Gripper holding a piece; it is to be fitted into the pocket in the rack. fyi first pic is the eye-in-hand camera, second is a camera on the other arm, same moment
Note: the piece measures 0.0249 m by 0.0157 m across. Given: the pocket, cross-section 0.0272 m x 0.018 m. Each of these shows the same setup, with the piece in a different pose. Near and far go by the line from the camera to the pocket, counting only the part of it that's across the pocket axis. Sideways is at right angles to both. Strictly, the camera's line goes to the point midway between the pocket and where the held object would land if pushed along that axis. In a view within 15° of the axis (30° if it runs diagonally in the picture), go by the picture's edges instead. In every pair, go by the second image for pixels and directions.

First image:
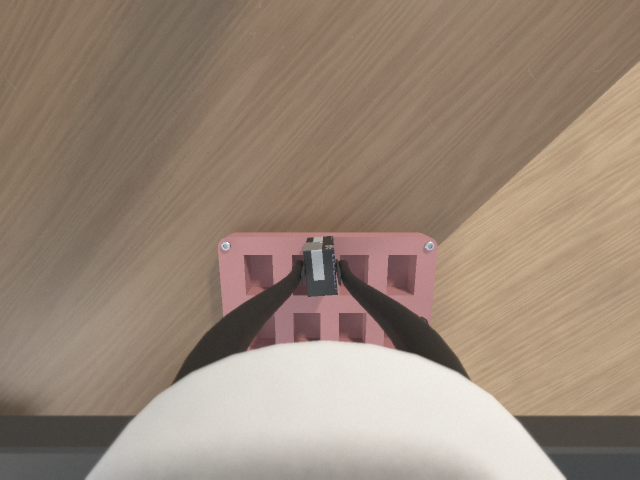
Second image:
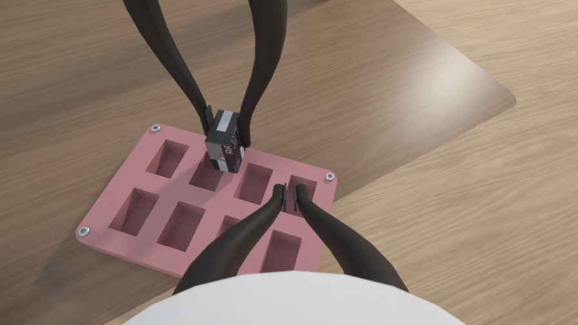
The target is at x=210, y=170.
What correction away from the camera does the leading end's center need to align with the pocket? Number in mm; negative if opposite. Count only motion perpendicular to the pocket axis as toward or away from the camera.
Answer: -5
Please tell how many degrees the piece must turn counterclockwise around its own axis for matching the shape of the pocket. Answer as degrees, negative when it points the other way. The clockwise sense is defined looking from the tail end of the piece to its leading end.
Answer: -5
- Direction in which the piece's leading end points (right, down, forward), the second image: [-0.03, 0.53, 0.85]
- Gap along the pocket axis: 2 mm

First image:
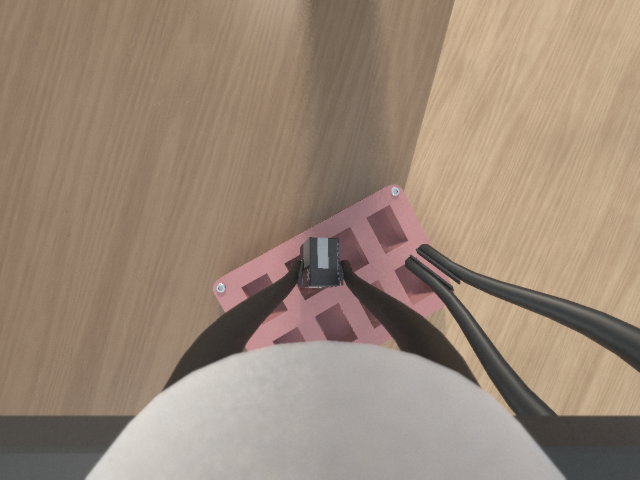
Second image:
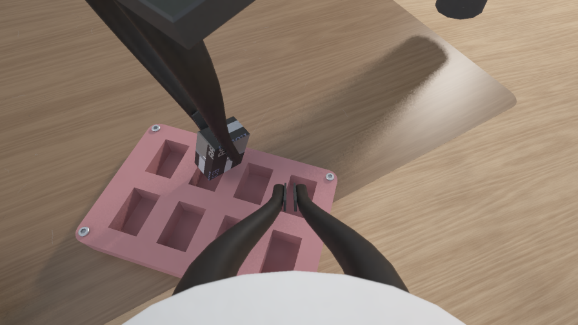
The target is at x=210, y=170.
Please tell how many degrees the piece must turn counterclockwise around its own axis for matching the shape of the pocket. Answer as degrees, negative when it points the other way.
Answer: 30
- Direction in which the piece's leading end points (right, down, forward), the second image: [-0.30, 0.56, 0.77]
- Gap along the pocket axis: 6 mm

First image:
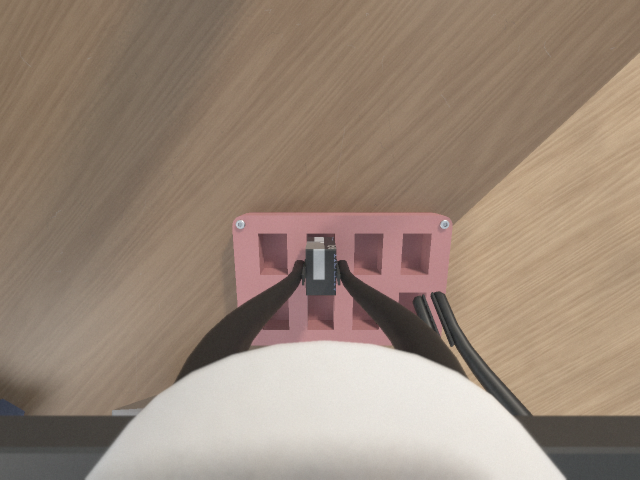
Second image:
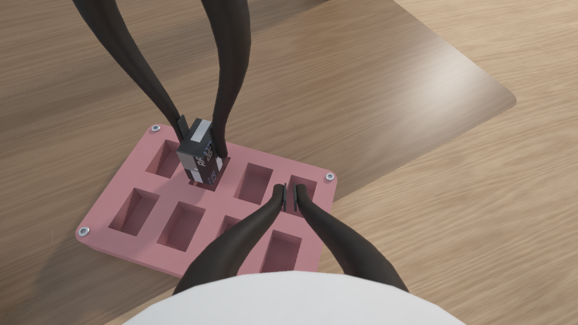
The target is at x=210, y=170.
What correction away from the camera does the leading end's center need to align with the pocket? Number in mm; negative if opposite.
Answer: 0
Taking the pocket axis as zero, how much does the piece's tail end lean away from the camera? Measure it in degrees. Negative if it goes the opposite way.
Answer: 0
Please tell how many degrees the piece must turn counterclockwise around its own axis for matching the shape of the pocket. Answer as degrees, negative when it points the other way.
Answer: 0
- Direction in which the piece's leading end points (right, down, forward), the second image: [-0.06, 0.53, 0.84]
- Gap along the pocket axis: 5 mm

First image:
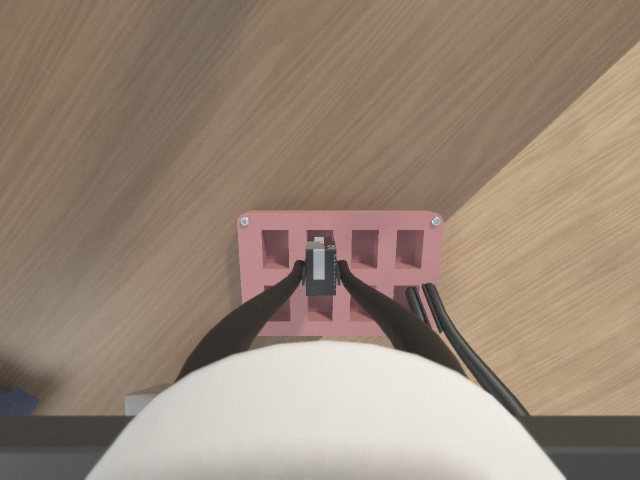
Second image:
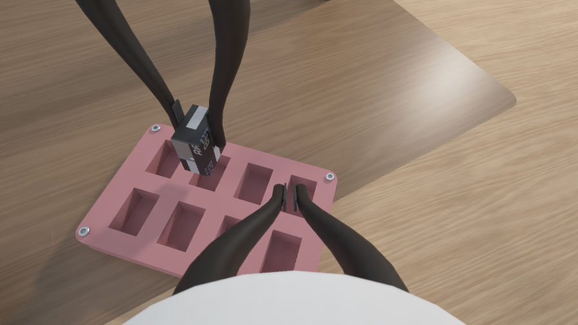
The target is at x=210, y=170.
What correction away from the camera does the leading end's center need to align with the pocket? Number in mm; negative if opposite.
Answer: 0
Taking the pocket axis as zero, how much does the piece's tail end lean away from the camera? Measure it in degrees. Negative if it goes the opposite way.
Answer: 0
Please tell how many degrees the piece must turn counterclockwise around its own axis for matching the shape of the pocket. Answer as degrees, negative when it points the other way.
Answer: 0
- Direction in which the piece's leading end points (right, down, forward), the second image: [-0.06, 0.53, 0.84]
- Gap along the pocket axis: 16 mm
